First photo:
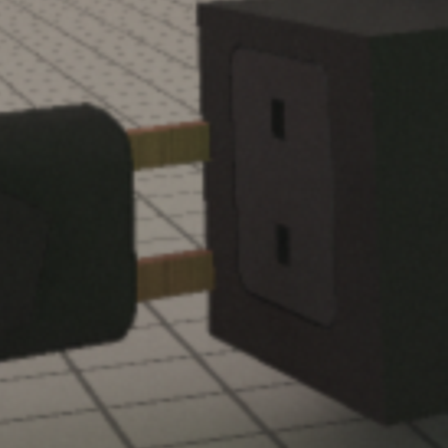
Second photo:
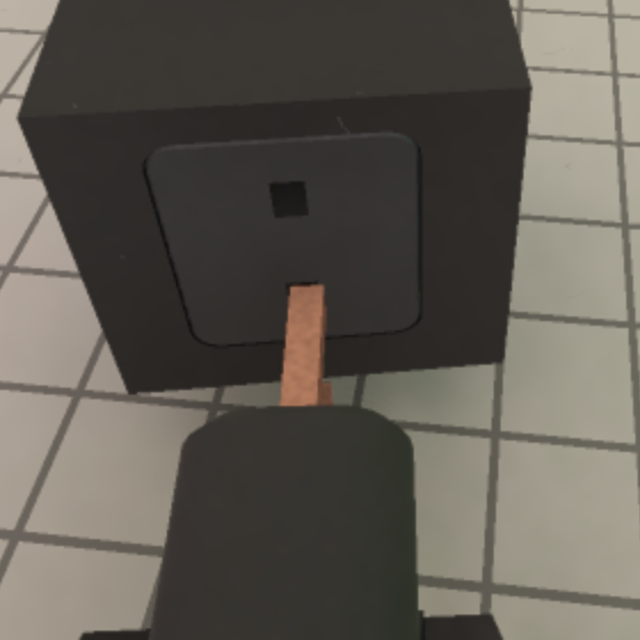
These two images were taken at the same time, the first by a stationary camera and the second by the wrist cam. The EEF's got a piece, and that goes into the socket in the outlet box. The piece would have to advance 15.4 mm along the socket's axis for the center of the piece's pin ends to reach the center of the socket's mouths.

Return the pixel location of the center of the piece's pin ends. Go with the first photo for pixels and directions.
(209, 204)

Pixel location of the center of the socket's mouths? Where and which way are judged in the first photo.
(280, 182)

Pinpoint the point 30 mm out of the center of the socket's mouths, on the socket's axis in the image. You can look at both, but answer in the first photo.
(126, 205)

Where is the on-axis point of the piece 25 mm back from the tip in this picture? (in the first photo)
(73, 224)

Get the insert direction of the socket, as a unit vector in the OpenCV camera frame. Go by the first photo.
[0.88, -0.02, 0.47]

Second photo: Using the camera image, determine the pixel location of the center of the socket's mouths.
(296, 251)

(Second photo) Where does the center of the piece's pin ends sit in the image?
(313, 347)

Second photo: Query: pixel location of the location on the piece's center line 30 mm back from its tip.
(299, 589)

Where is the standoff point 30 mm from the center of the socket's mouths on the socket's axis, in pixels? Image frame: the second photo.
(292, 448)

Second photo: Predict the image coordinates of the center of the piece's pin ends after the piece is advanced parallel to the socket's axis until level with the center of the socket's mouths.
(314, 255)

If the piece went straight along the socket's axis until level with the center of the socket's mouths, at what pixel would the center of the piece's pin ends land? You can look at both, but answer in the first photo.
(287, 192)

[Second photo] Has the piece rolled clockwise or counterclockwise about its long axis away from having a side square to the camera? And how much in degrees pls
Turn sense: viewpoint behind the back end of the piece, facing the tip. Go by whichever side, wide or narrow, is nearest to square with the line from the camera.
Counterclockwise, 5°

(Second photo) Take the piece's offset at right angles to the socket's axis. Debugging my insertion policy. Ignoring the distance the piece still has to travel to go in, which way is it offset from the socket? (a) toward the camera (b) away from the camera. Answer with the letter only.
b

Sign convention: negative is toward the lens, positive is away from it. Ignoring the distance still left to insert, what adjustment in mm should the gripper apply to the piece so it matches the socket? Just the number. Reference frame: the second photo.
-1.1

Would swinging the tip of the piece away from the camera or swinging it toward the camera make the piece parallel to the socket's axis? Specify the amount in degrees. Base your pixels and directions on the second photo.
0°

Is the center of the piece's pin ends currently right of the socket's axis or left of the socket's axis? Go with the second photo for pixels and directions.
Right

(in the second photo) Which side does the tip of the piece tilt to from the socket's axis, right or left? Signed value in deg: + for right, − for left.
+3

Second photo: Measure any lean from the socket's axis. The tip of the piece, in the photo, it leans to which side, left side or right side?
right

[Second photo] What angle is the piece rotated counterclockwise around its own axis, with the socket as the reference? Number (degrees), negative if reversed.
-1

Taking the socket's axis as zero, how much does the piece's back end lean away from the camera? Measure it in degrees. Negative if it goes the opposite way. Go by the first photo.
+3

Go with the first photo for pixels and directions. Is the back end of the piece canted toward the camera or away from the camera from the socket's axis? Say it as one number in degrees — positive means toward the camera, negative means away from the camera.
-3
